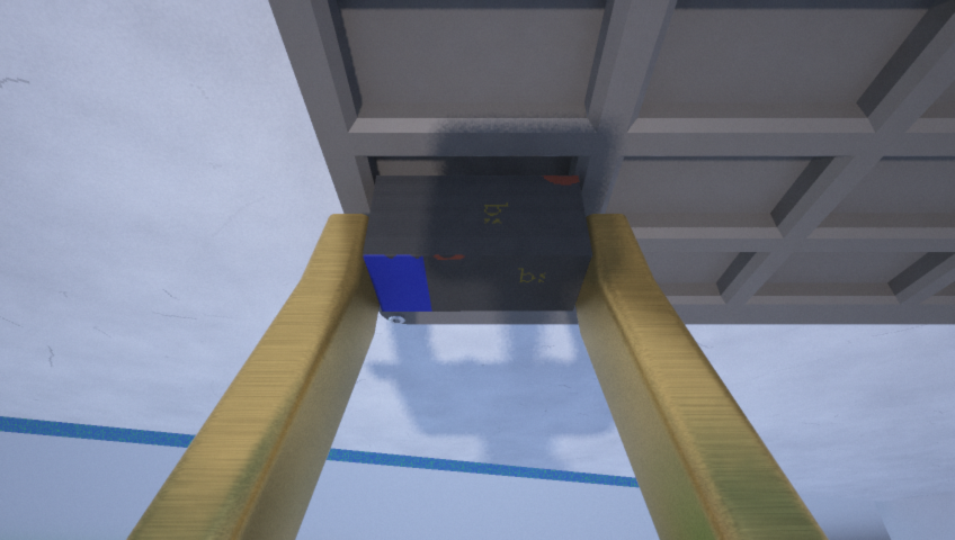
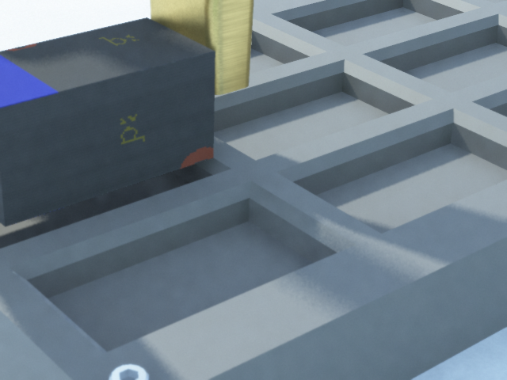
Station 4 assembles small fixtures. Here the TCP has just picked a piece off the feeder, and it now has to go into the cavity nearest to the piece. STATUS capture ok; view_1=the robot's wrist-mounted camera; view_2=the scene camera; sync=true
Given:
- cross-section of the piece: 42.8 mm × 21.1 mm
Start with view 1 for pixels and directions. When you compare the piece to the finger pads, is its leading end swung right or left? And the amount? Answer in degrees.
0 degrees
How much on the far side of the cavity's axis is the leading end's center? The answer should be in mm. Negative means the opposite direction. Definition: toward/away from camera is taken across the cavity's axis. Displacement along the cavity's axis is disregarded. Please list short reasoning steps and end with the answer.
View 1: leading end at (477, 208), cavity at (473, 201)
View 2: leading end at (83, 167), cavity at (77, 177)
Let g be the gap along the axis, d the offset away from view 1's camera, and s the offset to the right in view 1
s ≈ 1.0 mm
In view 1 it looks 1.7 mm out along the axis: 0.73 g + 0.69 d = 1.7
In view 2 it looks 1.6 mm out along the axis: 0.88 g - 0.41 d + 0.23 s = 1.6
Solving: g = 1.8 mm, d = 0.5 mm
Answer: +0.5
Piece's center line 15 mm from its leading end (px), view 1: (477, 261)
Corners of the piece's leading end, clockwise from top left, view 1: (376, 175), (578, 175), (562, 237), (391, 237)
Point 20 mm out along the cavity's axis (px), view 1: (472, 272)
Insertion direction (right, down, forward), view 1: [0.00, -0.82, 0.57]
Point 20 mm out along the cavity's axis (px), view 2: (72, 74)
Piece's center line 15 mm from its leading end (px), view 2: (80, 91)
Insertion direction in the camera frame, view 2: [-0.03, 0.88, 0.48]
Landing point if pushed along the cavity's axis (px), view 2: (84, 176)
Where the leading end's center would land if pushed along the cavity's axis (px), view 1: (477, 203)
